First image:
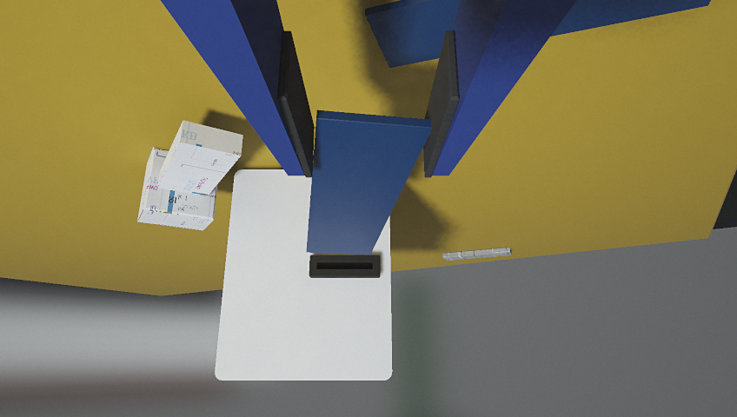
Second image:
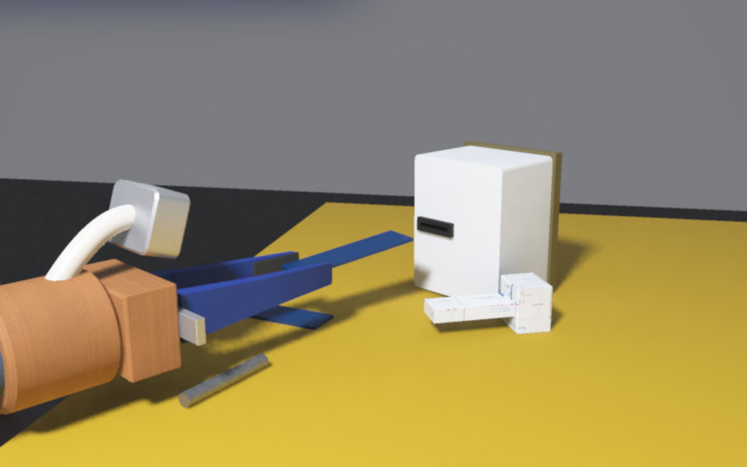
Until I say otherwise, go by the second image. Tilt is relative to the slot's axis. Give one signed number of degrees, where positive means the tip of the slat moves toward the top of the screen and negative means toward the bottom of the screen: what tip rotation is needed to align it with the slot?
-2.7
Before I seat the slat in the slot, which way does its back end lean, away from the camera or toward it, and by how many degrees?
Away from the camera, by 10.3 degrees.
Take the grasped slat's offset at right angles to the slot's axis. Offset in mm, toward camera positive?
1 mm
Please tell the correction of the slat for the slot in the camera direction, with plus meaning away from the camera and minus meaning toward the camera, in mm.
+1 mm
